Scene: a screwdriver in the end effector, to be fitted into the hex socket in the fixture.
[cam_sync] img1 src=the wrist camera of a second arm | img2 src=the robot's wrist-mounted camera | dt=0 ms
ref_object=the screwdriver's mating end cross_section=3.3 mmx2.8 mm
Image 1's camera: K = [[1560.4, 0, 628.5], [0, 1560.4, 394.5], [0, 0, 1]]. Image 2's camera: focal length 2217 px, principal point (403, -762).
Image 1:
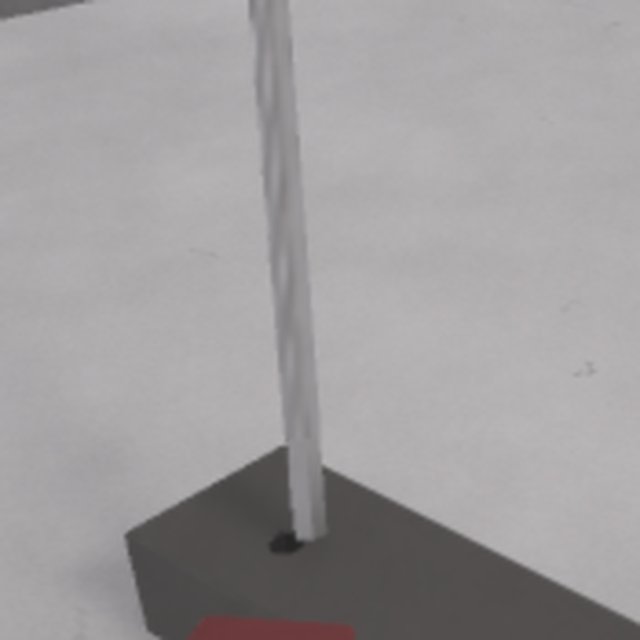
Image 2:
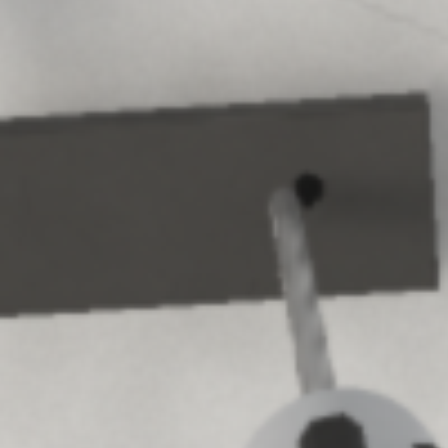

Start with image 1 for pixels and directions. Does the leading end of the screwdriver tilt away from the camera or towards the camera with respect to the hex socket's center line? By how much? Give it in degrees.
10 degrees towards

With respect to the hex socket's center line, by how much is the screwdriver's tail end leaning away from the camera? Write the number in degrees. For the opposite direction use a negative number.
10

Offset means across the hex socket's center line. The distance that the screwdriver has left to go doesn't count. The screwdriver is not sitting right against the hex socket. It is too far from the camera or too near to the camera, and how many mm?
Too near to the camera, by 1.9 mm.

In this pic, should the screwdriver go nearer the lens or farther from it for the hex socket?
Farther

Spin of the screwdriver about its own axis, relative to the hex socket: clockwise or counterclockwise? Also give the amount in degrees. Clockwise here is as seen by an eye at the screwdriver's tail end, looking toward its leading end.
Hard to tell from this view: somewhere between 8 degrees clockwise and 28 degrees counterclockwise. I'd look again from closer, or from another side.

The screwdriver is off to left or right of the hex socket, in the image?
Right

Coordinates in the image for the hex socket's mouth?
(286, 541)

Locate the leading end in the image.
(310, 534)

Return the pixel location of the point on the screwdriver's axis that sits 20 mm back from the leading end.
(294, 327)

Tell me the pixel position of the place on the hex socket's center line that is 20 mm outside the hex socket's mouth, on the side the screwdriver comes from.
(254, 355)

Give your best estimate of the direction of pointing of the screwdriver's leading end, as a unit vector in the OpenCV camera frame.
[0.00, 0.94, 0.34]

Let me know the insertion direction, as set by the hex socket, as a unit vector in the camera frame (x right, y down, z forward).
[0.03, 0.86, 0.51]

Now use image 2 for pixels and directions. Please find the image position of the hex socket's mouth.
(308, 190)

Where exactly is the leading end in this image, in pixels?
(283, 201)

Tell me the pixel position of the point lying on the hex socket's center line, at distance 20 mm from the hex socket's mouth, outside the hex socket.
(301, 222)

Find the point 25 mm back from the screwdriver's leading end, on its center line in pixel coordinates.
(298, 284)

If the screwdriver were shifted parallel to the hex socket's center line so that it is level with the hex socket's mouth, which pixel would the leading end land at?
(284, 198)

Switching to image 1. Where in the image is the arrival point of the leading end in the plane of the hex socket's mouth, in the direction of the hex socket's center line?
(312, 549)
